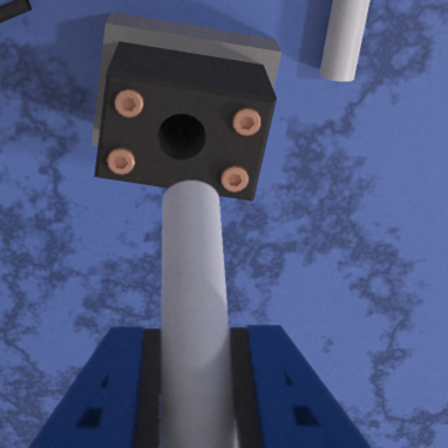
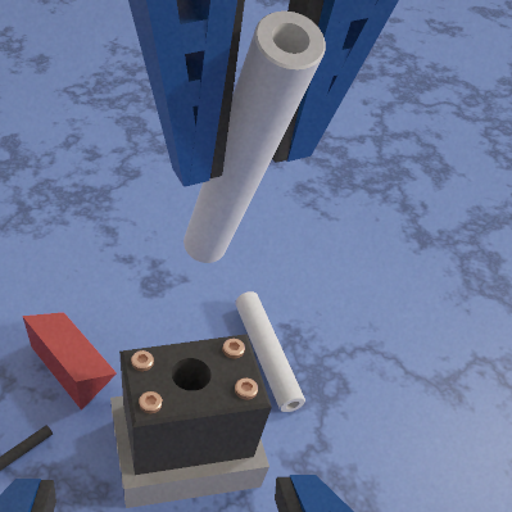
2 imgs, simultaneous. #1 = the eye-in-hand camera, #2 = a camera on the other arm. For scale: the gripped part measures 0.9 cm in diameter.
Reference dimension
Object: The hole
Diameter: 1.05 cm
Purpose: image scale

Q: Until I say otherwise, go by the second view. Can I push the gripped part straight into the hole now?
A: No. Swing the gripped part's rear end 9 degrees left and 16 degrees away from the camera, pivoting on its leading end. Move the gripped part 4.2 mm toward the camera. Then push it straight in.
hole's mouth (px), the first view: [181, 137]
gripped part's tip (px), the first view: [190, 201]
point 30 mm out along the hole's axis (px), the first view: [180, 194]
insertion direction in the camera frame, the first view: [0.02, -0.43, 0.90]
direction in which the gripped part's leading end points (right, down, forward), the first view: [0.00, -0.69, 0.73]
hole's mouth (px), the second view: [191, 374]
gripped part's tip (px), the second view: [205, 243]
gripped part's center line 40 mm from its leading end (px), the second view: [268, 92]
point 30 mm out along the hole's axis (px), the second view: [200, 297]
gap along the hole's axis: 41.7 mm
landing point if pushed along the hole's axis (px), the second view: [192, 361]
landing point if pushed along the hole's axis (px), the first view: [189, 119]

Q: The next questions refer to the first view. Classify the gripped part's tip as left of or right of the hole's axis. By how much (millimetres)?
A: right, 1.7 mm

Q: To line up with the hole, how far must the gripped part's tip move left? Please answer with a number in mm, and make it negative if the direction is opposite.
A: 1.7
